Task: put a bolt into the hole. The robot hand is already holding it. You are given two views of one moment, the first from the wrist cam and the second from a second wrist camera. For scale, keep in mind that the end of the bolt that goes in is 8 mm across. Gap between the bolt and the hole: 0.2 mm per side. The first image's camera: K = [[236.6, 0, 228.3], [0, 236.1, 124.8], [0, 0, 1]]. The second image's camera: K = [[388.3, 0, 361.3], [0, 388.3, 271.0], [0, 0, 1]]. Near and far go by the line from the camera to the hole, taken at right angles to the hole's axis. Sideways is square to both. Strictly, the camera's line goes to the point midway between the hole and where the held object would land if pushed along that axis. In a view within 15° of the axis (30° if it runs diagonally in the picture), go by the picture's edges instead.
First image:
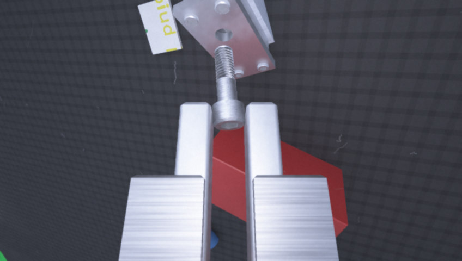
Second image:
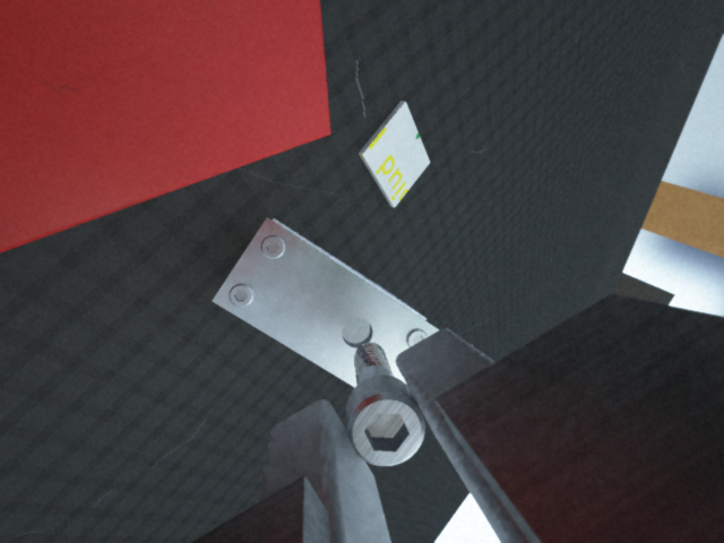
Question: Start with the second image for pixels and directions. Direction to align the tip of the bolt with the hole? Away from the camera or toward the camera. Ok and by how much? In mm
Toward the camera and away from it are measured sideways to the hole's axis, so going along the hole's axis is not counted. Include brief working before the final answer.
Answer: The second image: tip at (369, 357), hole at (357, 333)
The first image: tip at (223, 51), hole at (223, 35)
Let g be the gap along the axis, d the offset away from the second image's camera, and s the offset to the right in the second image
s ≈ 0.3 mm
In the second image it looks 6.6 mm out along the axis: 0.26 g + 0.96 d = 6.6
In the first image it looks 6.3 mm out along the axis: 0.75 g - 0.66 d - 0.03 s = 6.3
Solving: g = 11.7 mm, d = 3.7 mm
So: toward, 3.7 mm
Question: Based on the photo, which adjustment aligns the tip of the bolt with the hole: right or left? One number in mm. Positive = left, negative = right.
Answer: 0.3
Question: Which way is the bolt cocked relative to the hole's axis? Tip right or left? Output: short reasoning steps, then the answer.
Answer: Tip at (369, 357)
30 mm back along its center line: (383, 419)
If it were straight, that would be at (395, 411)
The difference has a component of 13.3 px left
At about 6.02 px/mm, that's 13.3 / 6.02 = 2.2 mm
Its rear end leans asin(2.2 / 30) = 4° that way, so its tip points right
So: right
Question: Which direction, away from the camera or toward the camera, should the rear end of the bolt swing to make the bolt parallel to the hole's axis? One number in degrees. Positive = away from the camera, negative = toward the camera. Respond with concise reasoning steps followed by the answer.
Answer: Tip at (369, 357)
30 mm back along its center line: (383, 419)
If it were straight, that would be at (395, 411)
The difference has a component of 1.8 px away from the camera
At about 5.67 px/mm, that's 1.8 / 5.67 = 0.3 mm
Its rear end leans asin(0.3 / 30) = 1° that way, so its tip points toward the camera
So: -1
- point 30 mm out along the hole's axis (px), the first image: (223, 93)
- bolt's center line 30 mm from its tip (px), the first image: (228, 115)
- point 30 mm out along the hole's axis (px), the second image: (374, 370)
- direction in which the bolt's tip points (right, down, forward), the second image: [-0.06, -0.12, 0.99]
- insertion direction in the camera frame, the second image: [-0.12, -0.08, 0.99]
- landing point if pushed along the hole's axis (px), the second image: (363, 344)
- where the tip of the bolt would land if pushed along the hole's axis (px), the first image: (223, 29)
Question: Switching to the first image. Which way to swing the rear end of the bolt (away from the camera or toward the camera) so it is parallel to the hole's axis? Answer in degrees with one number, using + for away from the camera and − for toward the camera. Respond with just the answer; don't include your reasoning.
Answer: 0
